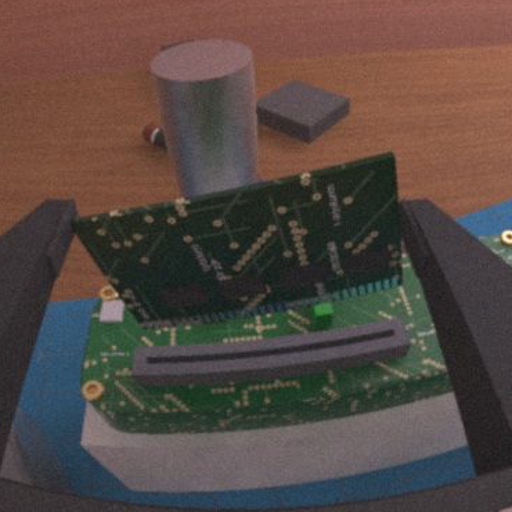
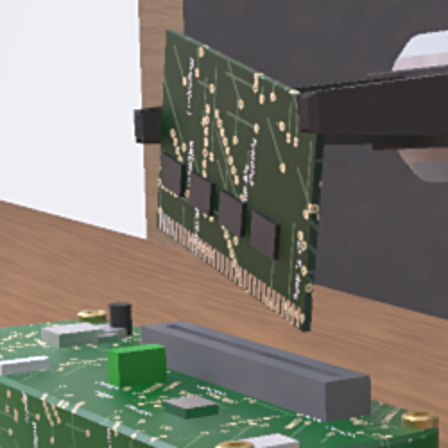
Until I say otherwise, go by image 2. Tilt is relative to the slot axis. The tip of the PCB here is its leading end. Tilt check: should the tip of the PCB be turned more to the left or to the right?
right
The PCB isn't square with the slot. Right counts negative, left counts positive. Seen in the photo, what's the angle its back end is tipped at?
-5°
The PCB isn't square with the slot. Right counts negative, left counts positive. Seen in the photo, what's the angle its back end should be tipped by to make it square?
5°
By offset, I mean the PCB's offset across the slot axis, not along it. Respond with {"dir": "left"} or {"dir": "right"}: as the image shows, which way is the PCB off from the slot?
{"dir": "left"}
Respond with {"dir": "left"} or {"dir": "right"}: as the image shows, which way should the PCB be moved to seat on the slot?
{"dir": "right"}
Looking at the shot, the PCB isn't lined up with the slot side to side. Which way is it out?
Left
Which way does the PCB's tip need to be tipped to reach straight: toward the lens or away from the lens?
Toward the lens, by 9°.
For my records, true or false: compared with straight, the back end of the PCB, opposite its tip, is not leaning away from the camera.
True
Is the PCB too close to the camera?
Yes.
